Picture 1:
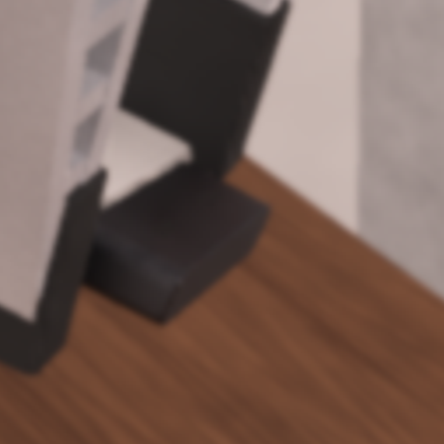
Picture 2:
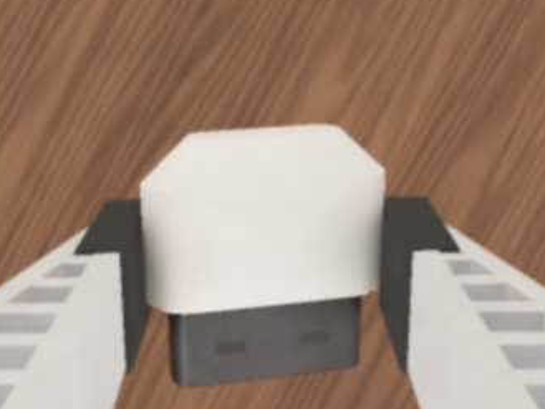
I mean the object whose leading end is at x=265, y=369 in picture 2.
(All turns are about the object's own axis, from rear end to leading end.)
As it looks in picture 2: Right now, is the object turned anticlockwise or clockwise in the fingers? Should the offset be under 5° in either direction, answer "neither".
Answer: anticlockwise

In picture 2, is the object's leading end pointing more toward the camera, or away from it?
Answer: away

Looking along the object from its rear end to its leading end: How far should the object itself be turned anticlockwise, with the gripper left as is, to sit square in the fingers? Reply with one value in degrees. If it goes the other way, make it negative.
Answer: -17.0

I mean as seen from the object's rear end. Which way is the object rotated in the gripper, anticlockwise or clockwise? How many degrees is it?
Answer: anticlockwise, 17.0°

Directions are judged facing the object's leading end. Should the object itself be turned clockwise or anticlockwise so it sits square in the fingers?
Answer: anticlockwise
